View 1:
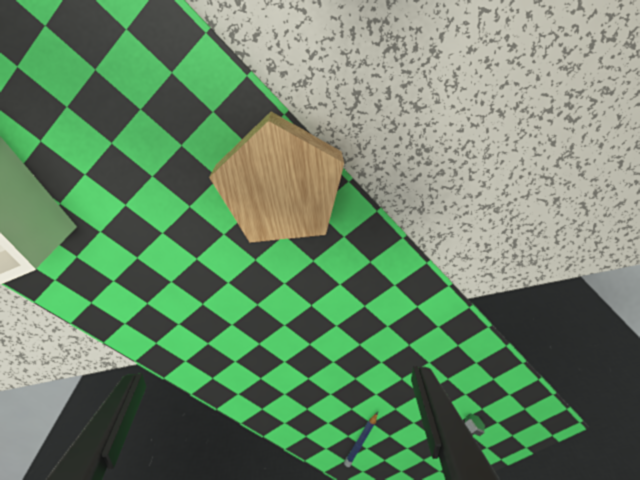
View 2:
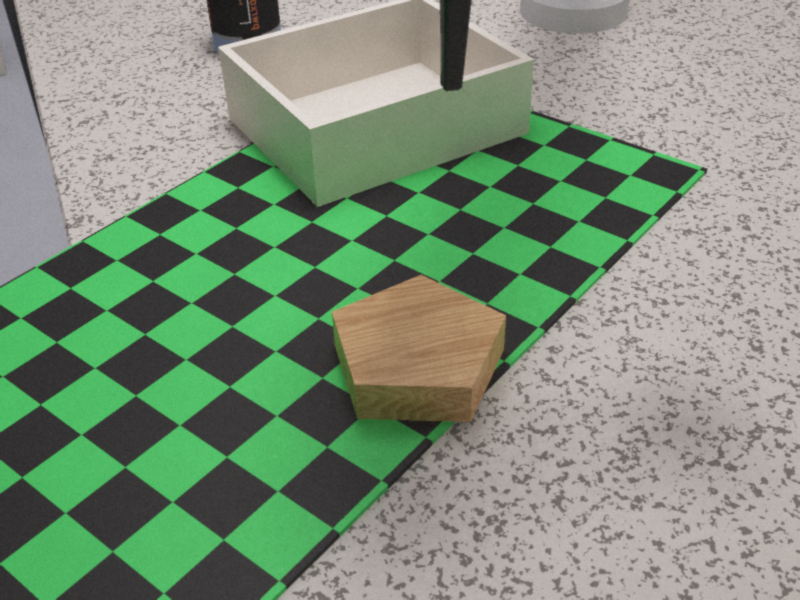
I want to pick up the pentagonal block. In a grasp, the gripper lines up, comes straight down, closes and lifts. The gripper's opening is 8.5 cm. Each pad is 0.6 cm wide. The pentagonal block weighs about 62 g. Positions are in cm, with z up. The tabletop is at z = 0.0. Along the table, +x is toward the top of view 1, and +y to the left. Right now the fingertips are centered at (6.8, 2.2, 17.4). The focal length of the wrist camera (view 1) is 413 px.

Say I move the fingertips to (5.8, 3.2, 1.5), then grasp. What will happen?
It's held firmly, and lifts cleanly.
